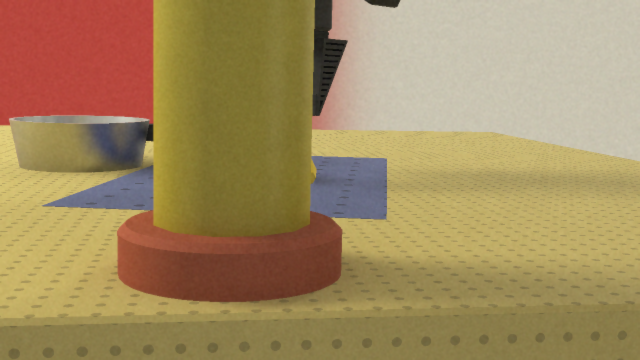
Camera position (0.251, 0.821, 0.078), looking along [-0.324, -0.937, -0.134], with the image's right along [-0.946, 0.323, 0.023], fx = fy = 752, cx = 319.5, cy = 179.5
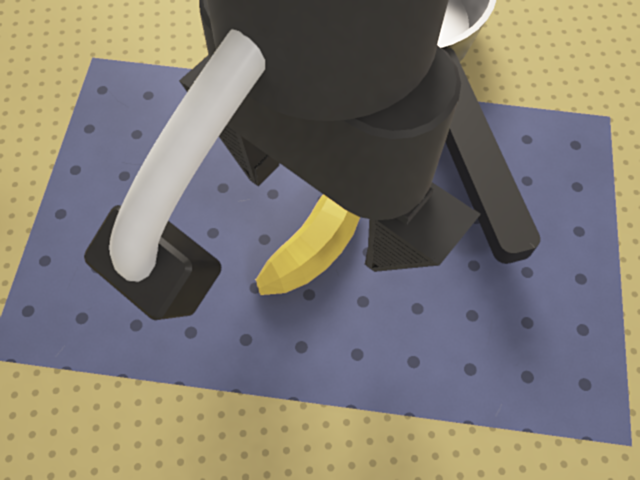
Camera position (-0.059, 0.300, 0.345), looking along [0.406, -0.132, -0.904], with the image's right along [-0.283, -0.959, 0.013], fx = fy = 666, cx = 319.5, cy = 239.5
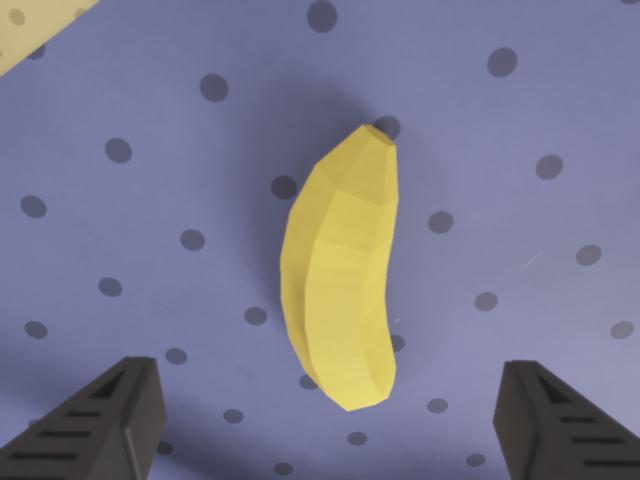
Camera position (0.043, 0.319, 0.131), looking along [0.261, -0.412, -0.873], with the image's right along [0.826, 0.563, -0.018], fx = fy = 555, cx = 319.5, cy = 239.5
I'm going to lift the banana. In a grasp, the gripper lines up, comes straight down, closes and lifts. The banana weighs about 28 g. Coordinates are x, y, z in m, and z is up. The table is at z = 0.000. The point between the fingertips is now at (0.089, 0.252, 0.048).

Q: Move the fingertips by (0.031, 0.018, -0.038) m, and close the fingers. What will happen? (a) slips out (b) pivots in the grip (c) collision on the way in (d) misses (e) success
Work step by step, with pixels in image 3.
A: Open fingertips: (337, 292) and (596, 294)
Their height above the table: 0.009 m
Way in: a finger hits the banana at (332, 324).
Answer: c
